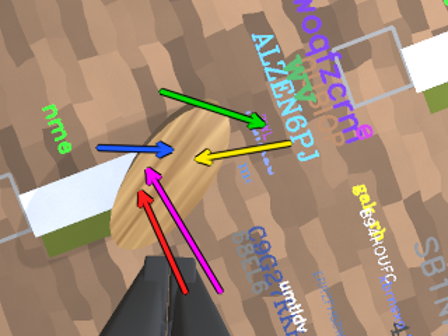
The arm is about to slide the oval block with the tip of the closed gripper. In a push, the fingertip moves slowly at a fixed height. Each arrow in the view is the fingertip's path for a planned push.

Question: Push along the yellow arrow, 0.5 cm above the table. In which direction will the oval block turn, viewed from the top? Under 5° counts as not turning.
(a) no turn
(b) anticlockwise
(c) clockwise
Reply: b
